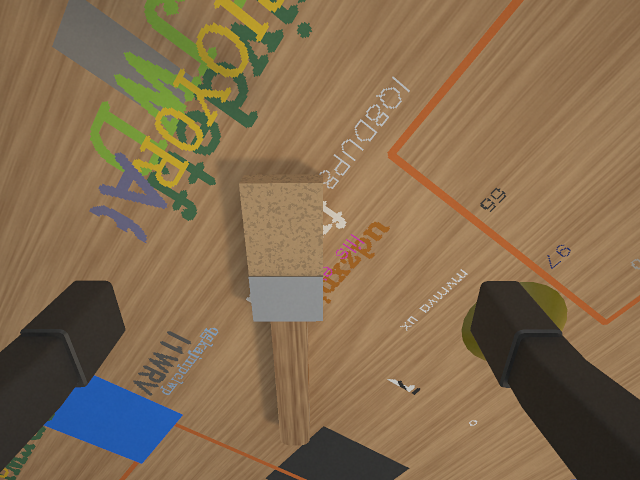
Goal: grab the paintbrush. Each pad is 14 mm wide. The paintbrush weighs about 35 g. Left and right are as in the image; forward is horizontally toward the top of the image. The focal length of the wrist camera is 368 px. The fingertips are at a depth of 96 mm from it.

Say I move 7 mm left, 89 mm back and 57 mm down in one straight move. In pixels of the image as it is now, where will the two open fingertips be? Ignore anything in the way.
(203, 379) and (386, 380)

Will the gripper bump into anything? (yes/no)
no

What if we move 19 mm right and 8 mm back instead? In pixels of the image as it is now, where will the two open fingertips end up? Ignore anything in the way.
(196, 330) and (538, 330)

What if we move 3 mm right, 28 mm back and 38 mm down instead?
(193, 305) and (433, 305)
